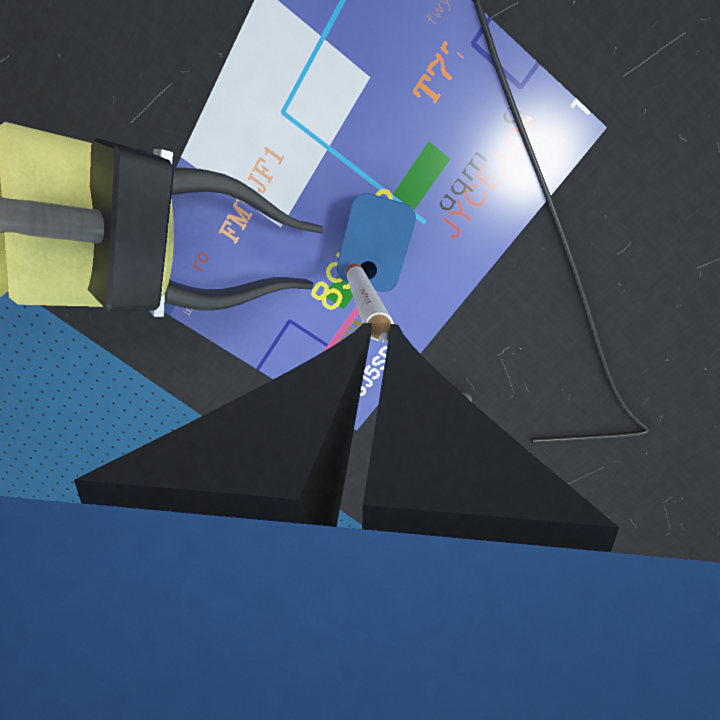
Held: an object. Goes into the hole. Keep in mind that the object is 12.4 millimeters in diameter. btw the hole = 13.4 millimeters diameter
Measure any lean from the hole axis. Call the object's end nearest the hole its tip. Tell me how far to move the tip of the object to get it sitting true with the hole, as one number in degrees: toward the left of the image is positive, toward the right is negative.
-7°
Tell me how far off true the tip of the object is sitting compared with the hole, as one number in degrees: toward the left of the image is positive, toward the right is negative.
7°
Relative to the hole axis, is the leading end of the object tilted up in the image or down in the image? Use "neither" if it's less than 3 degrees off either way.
neither
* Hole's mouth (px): (368, 270)
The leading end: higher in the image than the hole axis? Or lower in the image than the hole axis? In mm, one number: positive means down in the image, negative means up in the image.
-1
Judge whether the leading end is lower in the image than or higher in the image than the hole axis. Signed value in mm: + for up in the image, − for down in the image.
1
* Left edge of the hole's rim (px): (358, 270)
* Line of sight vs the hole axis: 10 degrees
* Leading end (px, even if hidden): (354, 271)
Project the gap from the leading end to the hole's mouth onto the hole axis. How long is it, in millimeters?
Hard to tell from nearly end-on: about 0 to 25 mm. A side view would help.
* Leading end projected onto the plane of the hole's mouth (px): (354, 269)
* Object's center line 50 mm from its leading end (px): (361, 287)
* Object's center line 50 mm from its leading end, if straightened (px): (350, 287)
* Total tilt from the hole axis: 7 degrees
